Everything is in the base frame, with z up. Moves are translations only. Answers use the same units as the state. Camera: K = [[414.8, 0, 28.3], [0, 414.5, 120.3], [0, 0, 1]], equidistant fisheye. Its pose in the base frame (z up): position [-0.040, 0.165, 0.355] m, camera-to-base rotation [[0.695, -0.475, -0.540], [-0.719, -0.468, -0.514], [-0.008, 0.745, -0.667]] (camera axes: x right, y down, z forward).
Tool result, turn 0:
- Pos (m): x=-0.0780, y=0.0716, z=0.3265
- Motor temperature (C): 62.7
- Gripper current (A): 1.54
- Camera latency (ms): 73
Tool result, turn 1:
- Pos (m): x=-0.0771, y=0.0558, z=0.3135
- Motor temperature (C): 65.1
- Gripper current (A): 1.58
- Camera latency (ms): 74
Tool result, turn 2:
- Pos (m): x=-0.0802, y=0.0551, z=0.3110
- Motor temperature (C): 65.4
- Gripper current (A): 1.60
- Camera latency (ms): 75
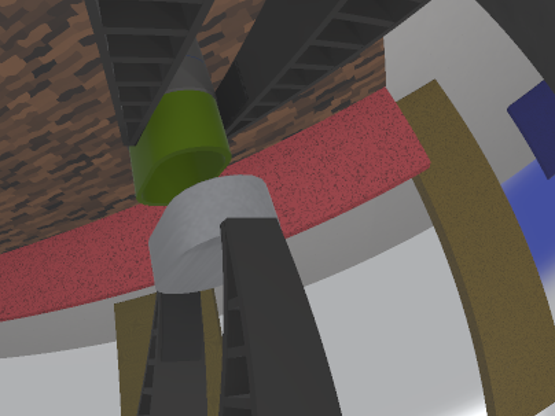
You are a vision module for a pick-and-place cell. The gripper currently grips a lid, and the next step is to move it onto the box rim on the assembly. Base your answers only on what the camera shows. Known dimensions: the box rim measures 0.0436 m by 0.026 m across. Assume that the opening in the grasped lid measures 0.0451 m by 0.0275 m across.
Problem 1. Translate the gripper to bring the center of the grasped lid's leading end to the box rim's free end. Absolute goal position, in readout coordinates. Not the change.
x=-0.0844, y=0.0559, z=0.2952
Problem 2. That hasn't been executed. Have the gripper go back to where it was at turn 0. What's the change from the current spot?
x=0.0022, y=0.0165, z=0.0155
